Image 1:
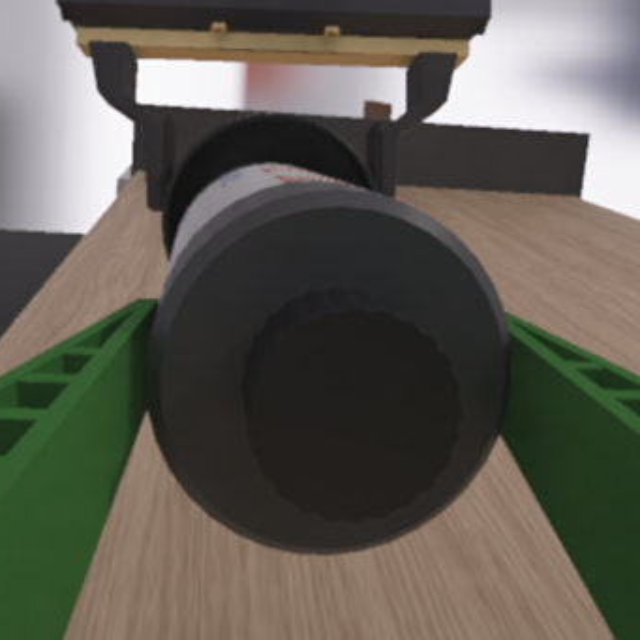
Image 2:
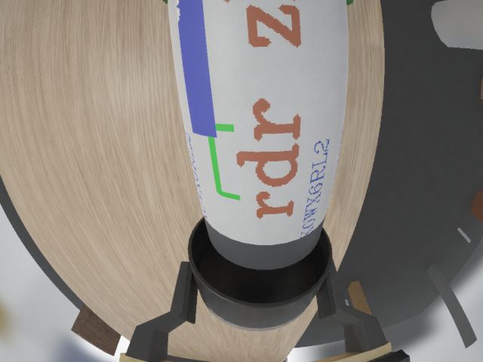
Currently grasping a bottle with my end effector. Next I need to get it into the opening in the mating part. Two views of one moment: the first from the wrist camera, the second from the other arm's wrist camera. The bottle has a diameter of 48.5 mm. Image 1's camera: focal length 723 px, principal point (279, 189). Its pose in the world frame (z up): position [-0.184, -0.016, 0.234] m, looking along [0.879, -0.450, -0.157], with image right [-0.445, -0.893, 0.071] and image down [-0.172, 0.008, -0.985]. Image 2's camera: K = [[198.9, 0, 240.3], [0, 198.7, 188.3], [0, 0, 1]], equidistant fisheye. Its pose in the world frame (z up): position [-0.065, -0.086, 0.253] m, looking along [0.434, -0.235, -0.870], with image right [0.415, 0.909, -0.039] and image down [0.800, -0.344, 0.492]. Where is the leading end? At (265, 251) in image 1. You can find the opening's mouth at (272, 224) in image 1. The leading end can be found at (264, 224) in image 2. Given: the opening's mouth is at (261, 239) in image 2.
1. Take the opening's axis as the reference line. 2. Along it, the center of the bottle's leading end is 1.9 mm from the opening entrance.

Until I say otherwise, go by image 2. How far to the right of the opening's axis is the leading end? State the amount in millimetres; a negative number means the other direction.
0.6

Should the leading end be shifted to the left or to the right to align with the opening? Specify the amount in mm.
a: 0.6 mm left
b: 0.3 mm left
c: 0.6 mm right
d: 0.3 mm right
a

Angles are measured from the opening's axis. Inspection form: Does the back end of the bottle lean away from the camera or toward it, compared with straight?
The back end leans 3° toward the camera.

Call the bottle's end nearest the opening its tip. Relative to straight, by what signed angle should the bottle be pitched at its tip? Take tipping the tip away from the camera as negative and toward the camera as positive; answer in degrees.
+3°

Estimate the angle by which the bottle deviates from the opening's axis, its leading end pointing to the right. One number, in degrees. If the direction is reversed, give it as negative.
4

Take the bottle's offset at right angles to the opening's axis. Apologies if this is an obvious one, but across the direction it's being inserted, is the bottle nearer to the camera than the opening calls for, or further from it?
further

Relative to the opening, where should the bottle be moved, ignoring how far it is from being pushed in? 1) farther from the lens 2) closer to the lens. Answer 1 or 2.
2
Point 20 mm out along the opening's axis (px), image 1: (274, 237)
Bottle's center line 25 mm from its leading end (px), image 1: (274, 267)
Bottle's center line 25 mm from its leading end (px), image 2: (264, 175)
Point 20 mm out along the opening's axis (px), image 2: (265, 200)
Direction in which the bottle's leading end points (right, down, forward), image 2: [0.07, 0.82, 0.57]
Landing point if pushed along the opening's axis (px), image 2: (264, 227)
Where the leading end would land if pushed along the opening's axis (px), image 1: (265, 249)
